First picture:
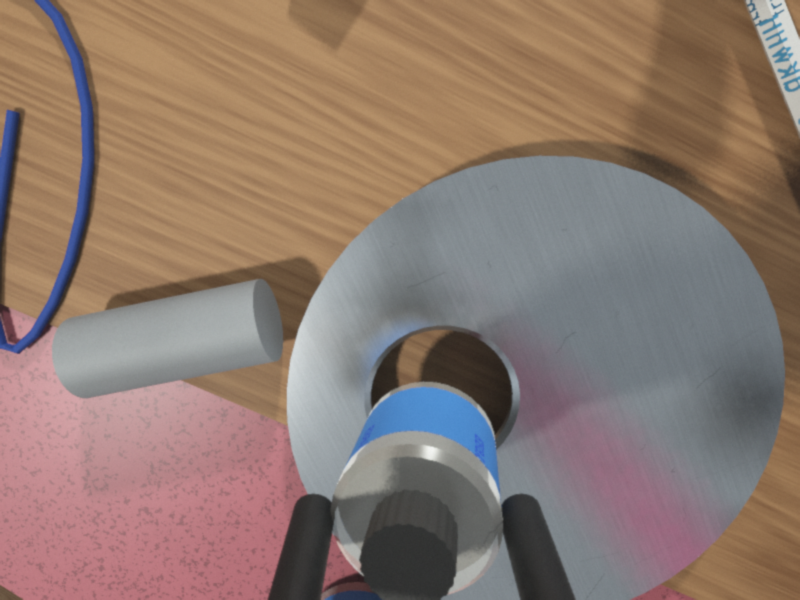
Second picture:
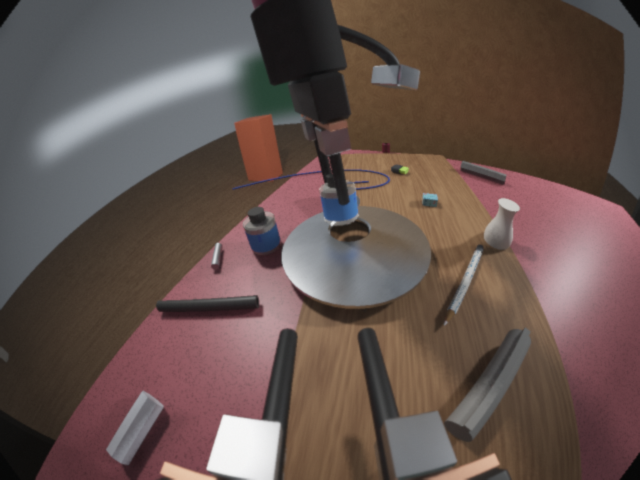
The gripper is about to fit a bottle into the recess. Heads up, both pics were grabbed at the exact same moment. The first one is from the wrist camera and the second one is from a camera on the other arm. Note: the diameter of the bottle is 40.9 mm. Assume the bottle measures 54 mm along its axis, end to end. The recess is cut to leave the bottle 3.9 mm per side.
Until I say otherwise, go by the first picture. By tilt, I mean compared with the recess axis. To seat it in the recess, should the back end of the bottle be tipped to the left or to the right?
right
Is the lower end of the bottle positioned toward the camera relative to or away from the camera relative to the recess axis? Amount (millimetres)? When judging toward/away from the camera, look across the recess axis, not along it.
away, 7 mm
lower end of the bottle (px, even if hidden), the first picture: (428, 440)
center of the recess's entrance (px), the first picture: (442, 400)
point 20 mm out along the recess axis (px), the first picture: (447, 427)
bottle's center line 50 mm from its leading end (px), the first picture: (409, 553)
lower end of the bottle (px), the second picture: (341, 218)
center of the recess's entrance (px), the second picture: (349, 228)
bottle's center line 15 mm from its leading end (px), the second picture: (339, 206)
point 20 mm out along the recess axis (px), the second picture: (348, 214)
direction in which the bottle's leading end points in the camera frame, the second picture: [0.16, 0.85, 0.50]
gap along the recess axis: 14 mm
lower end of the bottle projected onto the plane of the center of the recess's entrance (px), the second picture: (342, 227)
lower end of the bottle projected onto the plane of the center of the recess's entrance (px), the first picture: (426, 421)
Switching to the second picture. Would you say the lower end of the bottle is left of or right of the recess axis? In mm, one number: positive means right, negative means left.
-9
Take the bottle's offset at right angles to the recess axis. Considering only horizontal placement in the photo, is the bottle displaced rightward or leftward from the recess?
It's displaced leftward.
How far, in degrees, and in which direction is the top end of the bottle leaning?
3.3° to the left
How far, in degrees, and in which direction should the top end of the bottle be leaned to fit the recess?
3.3° to the right
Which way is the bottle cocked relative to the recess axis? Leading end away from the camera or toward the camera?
toward
